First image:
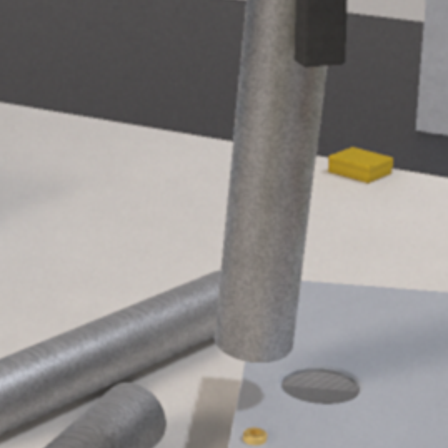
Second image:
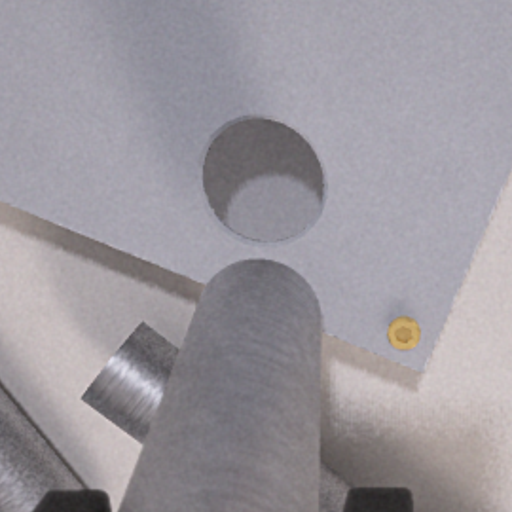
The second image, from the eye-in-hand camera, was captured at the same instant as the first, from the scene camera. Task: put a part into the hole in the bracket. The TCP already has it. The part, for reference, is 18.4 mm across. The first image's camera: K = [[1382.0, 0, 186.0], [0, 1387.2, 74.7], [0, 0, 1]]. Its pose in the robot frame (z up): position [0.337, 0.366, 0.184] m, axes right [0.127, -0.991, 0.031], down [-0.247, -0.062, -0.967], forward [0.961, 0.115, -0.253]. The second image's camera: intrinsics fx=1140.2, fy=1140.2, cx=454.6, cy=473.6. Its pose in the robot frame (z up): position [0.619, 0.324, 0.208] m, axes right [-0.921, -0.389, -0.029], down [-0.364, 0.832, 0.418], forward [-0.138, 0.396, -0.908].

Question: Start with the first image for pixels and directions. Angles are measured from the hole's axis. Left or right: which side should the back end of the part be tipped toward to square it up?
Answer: Left
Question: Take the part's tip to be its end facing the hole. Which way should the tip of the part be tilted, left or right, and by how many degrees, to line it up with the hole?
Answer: Right, 3 degrees
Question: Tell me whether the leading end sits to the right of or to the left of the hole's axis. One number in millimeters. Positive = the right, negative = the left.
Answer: -16
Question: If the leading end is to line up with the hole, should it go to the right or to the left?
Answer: right
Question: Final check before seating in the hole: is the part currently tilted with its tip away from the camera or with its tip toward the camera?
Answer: It is tilted with its tip 7° away from the camera.
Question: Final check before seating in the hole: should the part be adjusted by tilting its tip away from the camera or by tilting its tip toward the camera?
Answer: It should be adjusted by tilting its tip 7° toward the camera.
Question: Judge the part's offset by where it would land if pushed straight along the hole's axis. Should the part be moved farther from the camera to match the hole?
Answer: Yes
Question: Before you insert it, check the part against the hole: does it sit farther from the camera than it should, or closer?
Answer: Closer
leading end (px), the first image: (253, 340)
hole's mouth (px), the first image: (320, 383)
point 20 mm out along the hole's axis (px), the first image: (325, 305)
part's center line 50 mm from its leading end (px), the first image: (275, 143)
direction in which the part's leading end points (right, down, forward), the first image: [-0.08, 0.93, 0.37]
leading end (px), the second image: (259, 319)
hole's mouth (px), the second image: (262, 182)
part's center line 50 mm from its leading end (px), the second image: (234, 450)
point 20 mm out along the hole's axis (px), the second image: (235, 209)
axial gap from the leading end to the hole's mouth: 13 mm
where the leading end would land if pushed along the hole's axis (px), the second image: (275, 295)
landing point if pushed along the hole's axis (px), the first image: (251, 392)
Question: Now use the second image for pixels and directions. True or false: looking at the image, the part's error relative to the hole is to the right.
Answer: True
